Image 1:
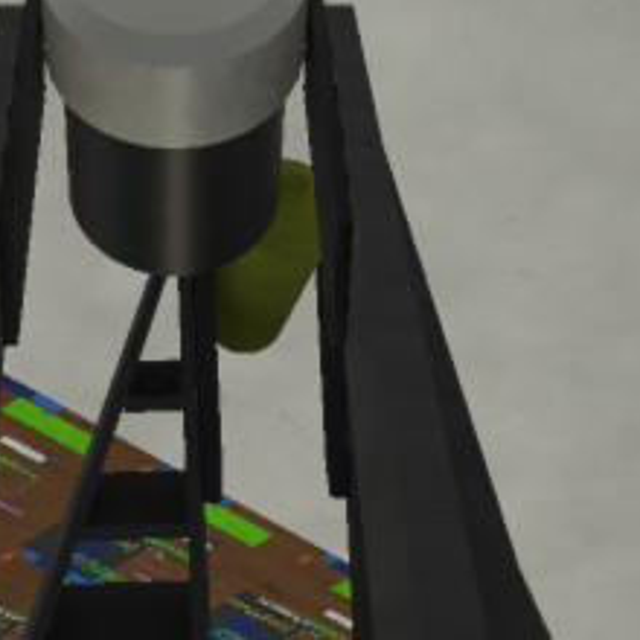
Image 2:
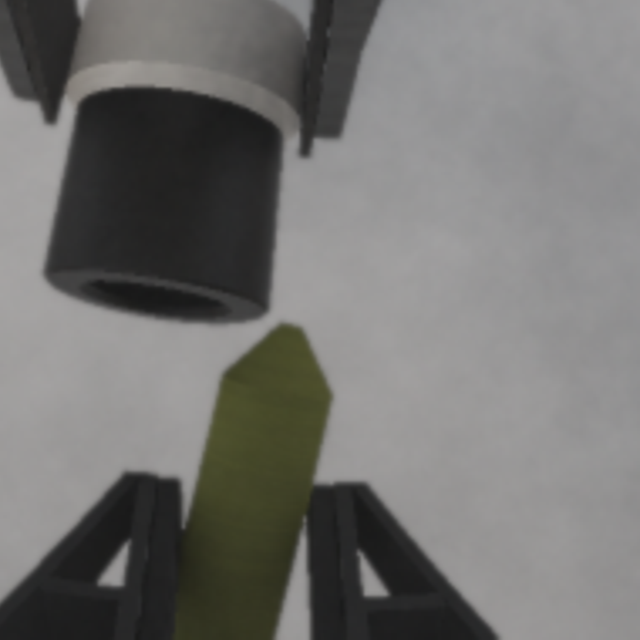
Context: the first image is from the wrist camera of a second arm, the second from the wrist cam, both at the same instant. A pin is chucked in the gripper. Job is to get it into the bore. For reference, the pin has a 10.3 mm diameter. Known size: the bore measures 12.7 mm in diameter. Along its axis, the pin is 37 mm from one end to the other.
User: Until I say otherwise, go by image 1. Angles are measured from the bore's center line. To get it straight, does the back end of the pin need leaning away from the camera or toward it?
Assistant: Toward the camera
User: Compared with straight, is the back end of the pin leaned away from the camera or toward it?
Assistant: Away from the camera
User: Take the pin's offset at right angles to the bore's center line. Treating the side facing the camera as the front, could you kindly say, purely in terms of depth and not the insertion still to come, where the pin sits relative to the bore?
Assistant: Behind it
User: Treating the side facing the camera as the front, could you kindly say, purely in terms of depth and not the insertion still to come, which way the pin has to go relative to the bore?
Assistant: Toward the front
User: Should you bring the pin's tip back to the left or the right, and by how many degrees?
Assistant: The left, 8.2°
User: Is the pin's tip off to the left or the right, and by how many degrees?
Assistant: The right, 8.2°
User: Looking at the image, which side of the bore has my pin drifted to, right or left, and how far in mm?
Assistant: Right, 12.5 mm
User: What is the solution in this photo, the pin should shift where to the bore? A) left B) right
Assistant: A
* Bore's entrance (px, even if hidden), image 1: (174, 185)
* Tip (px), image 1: (299, 184)
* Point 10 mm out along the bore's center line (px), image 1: (174, 249)
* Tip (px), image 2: (291, 324)
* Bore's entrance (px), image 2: (155, 300)
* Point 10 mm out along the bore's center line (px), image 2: (141, 400)
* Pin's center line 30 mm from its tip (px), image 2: (225, 600)
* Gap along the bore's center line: 0.8 mm
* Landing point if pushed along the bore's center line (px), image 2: (291, 317)
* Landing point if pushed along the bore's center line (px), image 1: (300, 179)
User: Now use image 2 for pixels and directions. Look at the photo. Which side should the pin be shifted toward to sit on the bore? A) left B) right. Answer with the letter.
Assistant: A
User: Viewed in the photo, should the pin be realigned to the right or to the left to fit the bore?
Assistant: Left
